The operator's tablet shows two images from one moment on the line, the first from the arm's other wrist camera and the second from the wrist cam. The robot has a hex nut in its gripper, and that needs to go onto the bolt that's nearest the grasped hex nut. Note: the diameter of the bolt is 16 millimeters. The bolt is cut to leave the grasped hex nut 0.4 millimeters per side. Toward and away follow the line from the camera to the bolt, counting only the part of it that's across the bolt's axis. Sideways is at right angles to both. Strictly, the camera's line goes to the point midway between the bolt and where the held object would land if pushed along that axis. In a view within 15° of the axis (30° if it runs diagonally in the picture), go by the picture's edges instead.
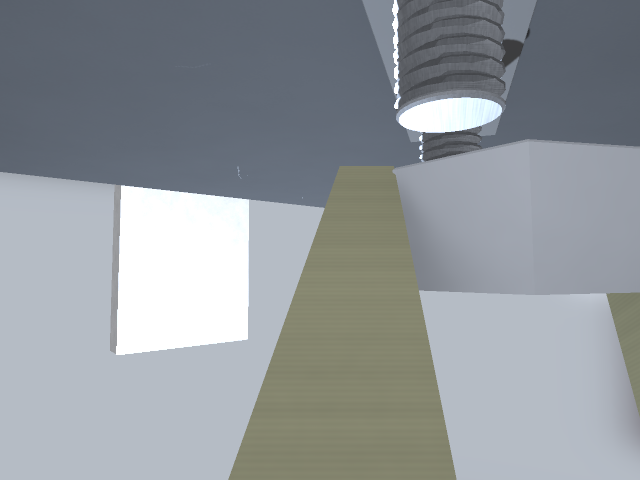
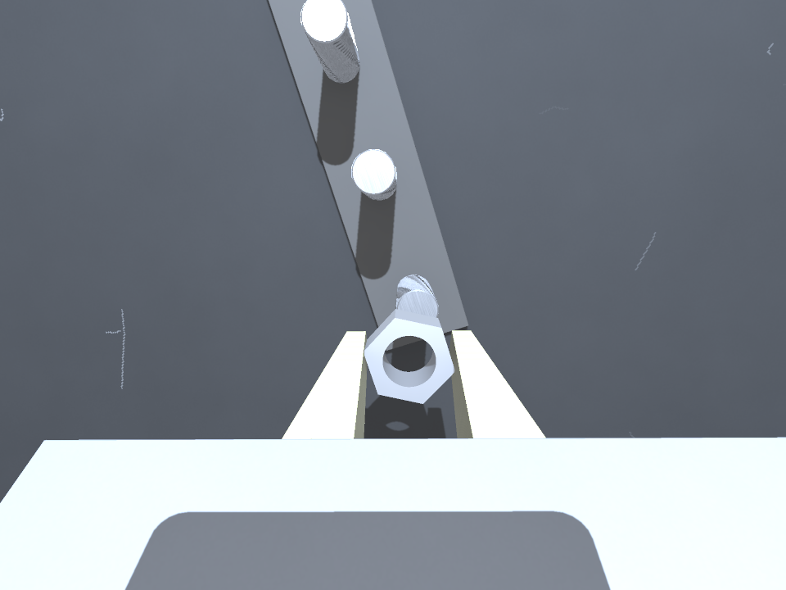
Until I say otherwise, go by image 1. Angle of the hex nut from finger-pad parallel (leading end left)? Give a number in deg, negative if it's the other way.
0.4
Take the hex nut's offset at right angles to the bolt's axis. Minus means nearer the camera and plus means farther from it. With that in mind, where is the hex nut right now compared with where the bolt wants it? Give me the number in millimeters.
-9 mm
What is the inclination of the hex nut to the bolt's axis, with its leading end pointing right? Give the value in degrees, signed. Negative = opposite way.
-0.2
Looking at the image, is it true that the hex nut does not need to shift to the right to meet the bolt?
Yes
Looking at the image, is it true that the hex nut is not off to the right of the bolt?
No
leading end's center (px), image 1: [508, 173]
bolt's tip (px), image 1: [448, 117]
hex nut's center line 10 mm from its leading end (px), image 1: [511, 256]
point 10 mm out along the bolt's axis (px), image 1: [450, 184]
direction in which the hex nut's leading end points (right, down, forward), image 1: [-0.01, -1.00, 0.06]
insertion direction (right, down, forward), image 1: [0.00, -1.00, 0.07]
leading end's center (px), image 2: [408, 348]
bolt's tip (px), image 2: [417, 310]
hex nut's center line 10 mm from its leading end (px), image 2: [409, 358]
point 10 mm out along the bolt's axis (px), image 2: [418, 316]
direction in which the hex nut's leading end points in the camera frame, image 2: [0.02, -0.17, 0.98]
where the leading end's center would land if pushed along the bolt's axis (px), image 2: [408, 339]
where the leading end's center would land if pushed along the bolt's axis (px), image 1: [505, 85]
